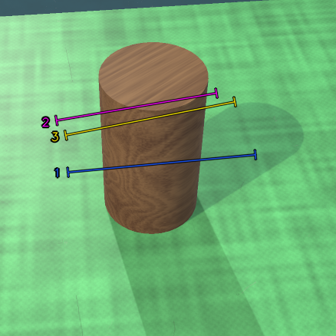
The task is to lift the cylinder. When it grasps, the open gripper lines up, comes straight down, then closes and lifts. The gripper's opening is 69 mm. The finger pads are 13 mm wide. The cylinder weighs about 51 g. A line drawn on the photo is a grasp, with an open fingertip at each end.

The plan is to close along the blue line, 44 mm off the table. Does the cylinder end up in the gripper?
No
